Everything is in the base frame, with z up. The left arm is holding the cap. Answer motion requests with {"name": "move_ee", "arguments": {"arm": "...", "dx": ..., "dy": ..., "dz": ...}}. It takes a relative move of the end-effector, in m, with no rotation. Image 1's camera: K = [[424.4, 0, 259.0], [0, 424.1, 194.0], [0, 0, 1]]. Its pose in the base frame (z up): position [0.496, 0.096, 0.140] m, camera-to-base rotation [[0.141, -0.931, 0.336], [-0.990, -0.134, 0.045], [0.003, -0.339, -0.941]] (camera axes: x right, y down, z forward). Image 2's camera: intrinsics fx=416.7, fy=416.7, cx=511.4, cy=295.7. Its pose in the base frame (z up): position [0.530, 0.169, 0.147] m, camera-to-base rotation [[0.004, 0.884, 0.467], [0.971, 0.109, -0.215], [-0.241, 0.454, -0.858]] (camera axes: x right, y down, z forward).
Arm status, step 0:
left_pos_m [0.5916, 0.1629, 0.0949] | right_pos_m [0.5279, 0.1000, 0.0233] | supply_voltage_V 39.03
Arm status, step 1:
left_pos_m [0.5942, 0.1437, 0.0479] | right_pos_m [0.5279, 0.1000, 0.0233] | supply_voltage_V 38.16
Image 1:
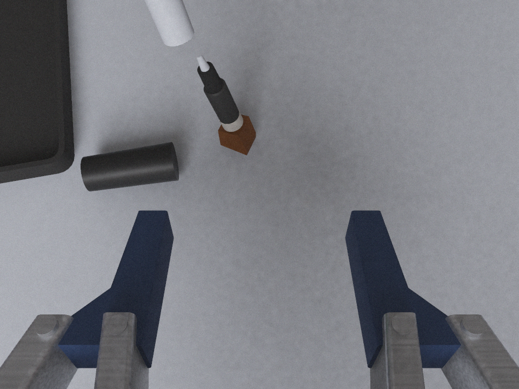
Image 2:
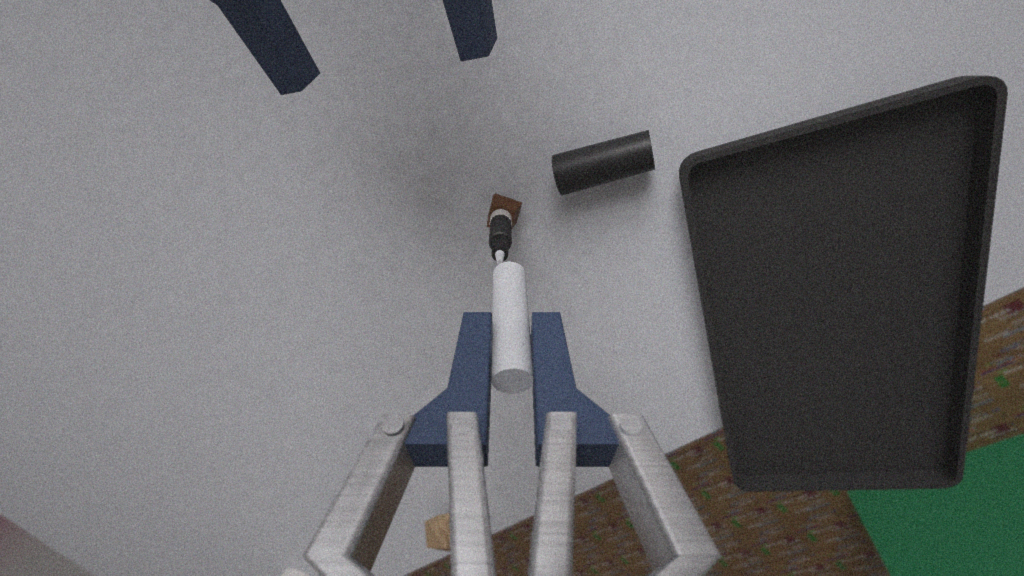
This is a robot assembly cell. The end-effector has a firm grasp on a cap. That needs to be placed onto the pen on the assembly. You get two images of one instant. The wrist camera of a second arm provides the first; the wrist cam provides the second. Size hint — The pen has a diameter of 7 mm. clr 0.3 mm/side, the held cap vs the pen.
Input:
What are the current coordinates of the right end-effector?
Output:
[0.5279, 0.1000, 0.0233]
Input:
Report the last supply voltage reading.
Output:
38.16 V
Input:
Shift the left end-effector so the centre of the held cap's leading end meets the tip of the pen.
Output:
{"name": "move_ee", "arguments": {"arm": "left", "dx": -0.0001, "dy": -0.0057, "dz": -0.0084}}
